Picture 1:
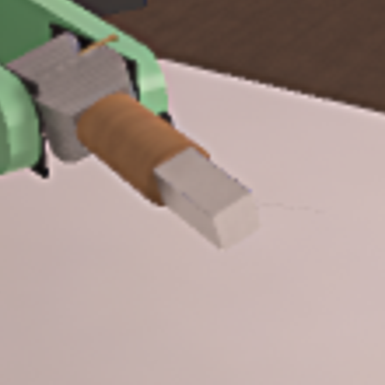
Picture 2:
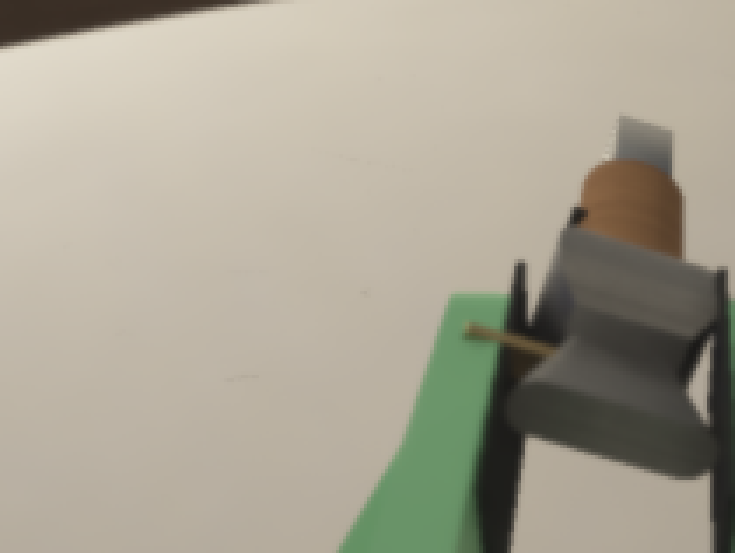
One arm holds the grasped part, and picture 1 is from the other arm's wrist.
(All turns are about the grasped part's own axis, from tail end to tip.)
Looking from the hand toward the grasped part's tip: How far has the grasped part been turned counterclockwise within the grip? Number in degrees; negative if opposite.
-17
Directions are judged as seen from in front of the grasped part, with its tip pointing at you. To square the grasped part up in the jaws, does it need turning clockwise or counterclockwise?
clockwise
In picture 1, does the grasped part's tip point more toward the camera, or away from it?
toward
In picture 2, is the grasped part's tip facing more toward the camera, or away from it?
away
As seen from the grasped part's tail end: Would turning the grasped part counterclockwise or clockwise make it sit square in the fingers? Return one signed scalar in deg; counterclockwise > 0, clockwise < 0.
17
